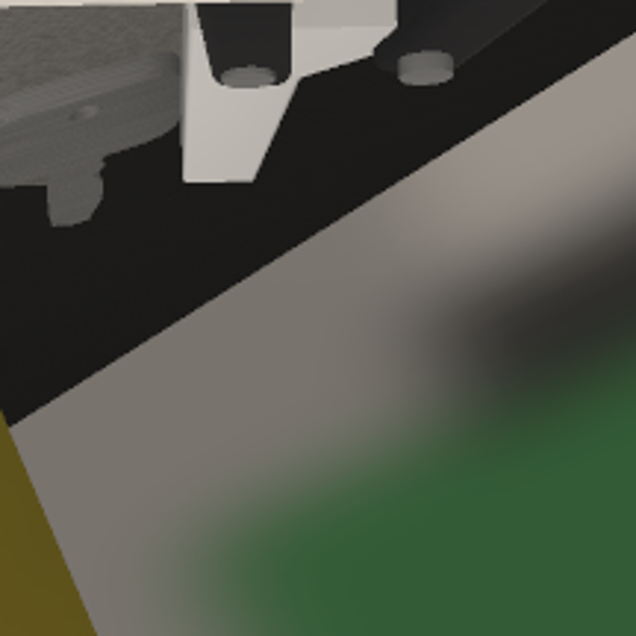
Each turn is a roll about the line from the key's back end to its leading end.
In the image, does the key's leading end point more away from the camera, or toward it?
Away
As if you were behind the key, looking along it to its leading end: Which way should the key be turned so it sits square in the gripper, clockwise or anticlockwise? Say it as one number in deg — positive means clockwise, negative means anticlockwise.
18.0
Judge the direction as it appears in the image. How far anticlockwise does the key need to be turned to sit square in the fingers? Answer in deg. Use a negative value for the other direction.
-18.0
